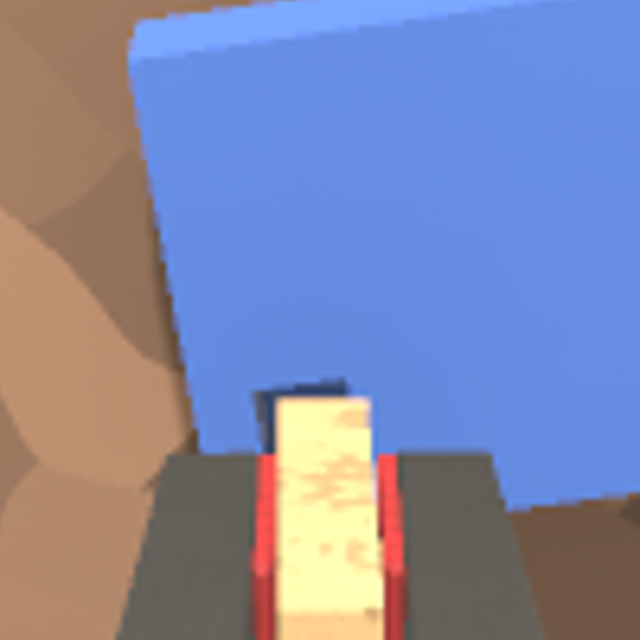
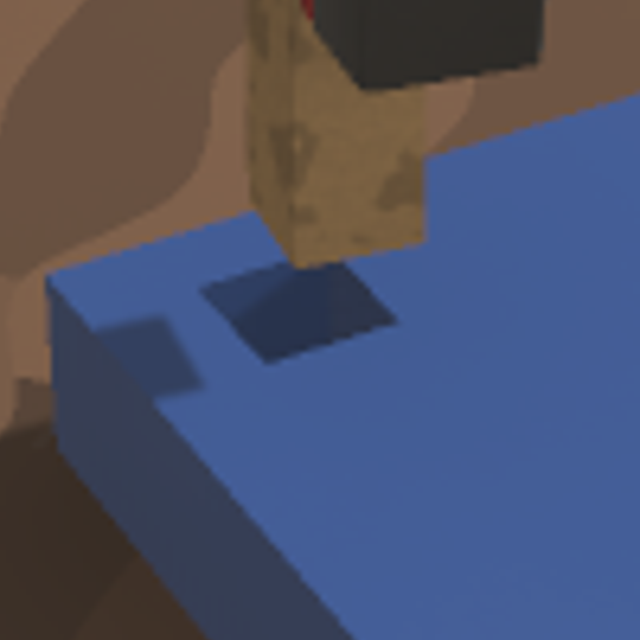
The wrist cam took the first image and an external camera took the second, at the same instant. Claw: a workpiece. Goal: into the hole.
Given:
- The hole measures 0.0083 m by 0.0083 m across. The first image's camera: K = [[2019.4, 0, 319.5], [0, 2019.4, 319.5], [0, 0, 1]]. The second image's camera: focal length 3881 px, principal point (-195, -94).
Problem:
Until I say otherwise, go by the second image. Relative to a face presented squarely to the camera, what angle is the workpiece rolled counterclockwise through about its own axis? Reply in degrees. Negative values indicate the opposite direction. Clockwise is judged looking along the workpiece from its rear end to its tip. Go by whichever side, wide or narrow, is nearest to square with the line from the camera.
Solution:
21

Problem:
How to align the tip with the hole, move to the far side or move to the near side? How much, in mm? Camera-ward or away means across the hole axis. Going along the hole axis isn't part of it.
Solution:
Far side, 0.8 mm

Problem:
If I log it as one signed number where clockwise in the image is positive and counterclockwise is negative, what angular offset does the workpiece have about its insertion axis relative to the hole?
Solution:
8°

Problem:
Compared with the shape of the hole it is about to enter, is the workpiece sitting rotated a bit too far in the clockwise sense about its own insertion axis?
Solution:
Yes
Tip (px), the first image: (323, 439)
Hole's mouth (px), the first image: (306, 427)
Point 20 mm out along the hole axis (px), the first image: (309, 541)
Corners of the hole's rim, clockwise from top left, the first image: (251, 391), (346, 378), (359, 462), (266, 475)
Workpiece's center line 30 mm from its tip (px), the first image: (330, 622)
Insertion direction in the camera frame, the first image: [-0.02, -0.40, 0.92]
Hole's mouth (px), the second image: (297, 304)
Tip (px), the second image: (335, 221)
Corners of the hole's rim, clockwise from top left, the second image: (196, 288), (328, 247), (401, 321), (265, 364)
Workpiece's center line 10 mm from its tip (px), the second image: (334, 62)
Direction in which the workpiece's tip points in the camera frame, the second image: [0.07, 0.88, 0.47]
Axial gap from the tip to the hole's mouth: 6.0 mm
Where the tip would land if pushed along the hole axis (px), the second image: (337, 312)
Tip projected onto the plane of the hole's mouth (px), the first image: (322, 408)

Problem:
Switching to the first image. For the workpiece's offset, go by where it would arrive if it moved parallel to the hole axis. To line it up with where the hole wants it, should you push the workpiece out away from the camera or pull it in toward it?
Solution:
Push out

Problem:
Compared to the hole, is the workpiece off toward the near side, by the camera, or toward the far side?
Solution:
Toward the near side, 1.8 mm.

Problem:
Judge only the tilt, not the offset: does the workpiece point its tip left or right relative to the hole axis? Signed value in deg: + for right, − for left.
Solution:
0

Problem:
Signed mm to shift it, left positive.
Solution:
1.5 mm

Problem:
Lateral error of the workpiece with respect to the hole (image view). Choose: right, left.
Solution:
Right
